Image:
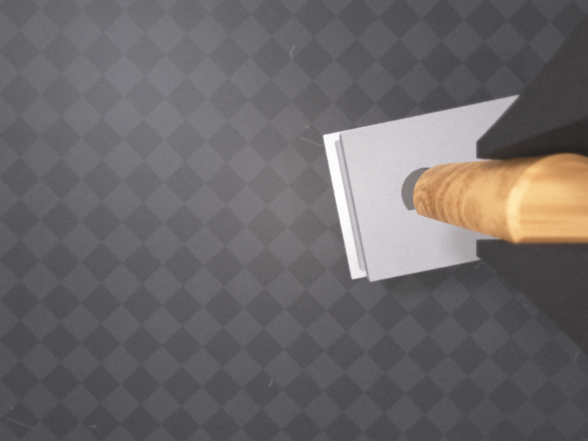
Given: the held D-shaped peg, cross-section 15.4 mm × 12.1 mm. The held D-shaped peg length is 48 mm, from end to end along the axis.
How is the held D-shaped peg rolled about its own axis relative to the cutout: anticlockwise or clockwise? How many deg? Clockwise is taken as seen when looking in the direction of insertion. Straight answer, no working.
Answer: clockwise, 12°
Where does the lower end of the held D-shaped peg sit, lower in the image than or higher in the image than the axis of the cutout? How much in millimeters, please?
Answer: lower, 1.3 mm
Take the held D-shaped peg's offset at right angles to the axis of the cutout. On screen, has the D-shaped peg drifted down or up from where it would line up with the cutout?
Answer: Down
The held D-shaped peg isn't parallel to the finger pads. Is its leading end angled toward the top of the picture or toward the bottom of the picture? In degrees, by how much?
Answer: up, 6°
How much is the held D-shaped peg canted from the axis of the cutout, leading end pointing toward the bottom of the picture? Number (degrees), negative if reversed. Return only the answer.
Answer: -3
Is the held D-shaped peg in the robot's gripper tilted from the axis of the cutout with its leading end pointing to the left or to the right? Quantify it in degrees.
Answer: left, 2°
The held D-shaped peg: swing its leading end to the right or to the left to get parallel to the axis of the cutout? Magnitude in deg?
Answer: right, 2°
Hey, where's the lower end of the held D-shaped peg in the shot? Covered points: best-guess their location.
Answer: (444,196)
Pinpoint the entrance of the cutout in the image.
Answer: (426,192)
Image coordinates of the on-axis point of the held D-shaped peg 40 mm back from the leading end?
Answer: (535,207)
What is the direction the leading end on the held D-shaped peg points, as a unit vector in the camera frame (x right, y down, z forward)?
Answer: [-0.01, -0.10, 1.00]
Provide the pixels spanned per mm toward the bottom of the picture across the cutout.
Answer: 3.2
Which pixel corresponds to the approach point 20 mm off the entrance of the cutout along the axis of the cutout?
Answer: (446,191)
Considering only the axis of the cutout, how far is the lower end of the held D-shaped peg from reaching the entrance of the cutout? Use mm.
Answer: 35.9 mm
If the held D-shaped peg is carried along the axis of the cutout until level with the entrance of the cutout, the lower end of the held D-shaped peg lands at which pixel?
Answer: (408,196)
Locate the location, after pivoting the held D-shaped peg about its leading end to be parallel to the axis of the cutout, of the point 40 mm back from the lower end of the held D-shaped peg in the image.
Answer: (529,195)
